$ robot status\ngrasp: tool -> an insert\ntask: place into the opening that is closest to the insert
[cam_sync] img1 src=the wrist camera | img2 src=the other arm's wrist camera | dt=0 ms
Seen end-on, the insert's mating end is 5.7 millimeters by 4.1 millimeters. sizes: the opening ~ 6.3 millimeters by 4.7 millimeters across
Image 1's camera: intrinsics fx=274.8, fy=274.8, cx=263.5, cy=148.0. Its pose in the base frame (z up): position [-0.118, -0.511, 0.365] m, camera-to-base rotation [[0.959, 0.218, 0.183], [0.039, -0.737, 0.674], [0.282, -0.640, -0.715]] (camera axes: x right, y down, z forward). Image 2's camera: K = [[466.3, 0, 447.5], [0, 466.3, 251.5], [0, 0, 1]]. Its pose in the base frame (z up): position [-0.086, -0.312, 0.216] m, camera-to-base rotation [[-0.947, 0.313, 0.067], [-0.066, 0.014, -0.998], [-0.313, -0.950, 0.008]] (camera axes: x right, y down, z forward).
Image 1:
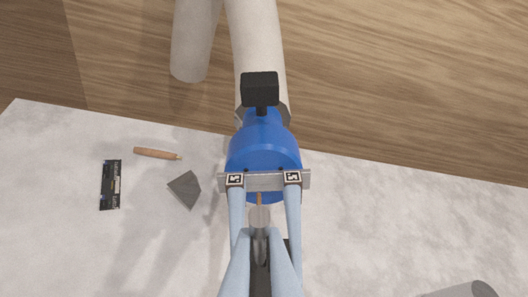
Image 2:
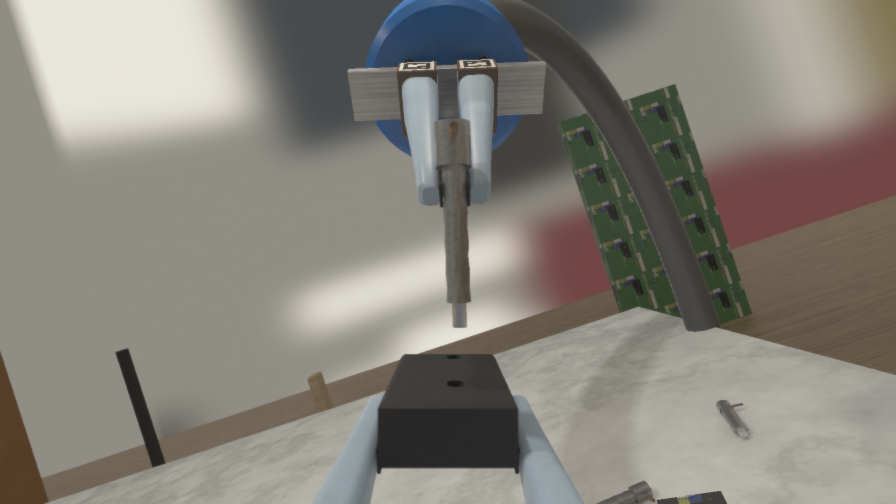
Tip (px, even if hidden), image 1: x=259, y=260
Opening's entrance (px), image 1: x=262, y=262
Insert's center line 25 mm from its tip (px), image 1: x=259, y=244
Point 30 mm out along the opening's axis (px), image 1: x=261, y=245
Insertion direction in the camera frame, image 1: [0.03, 0.66, 0.75]
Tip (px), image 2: x=459, y=326
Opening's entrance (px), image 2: x=455, y=383
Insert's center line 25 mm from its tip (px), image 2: x=456, y=240
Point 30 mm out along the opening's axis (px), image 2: x=455, y=276
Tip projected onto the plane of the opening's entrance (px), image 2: x=459, y=380
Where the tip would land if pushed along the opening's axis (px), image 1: x=260, y=268
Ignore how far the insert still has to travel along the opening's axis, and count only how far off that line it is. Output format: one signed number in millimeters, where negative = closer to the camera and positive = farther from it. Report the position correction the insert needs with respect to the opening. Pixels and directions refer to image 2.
-4
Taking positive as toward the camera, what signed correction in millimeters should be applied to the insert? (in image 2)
+4 mm
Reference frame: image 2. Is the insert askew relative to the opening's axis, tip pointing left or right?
Right
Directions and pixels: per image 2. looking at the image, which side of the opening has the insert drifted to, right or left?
right
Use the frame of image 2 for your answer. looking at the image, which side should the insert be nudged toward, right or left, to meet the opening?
left
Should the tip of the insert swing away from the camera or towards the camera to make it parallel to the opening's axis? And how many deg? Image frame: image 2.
0°
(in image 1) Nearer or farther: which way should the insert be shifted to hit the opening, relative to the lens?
Farther
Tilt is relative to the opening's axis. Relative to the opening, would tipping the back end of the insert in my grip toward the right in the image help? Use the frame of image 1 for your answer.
No
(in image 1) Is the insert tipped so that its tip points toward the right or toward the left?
Its tip points toward the left.
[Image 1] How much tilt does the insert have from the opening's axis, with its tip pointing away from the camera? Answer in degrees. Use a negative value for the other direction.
0
